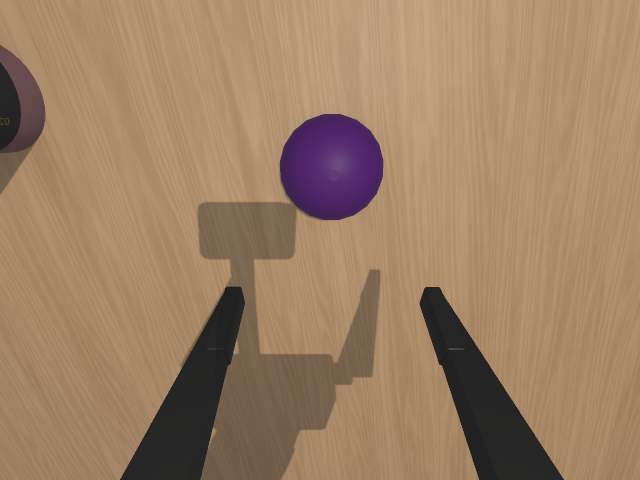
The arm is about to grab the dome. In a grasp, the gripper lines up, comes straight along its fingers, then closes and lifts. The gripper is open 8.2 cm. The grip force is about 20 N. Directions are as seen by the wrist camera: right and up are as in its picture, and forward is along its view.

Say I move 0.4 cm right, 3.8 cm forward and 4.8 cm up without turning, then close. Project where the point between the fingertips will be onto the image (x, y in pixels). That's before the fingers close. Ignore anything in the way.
(335, 202)

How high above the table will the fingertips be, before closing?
1.3 cm

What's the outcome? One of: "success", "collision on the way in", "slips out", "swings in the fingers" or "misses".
slips out

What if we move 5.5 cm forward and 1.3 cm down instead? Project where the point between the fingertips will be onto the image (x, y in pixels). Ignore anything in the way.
(329, 300)

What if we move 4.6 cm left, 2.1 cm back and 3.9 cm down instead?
(216, 405)

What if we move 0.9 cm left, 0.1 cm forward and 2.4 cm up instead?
(312, 242)

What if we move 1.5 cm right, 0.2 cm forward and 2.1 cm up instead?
(364, 249)
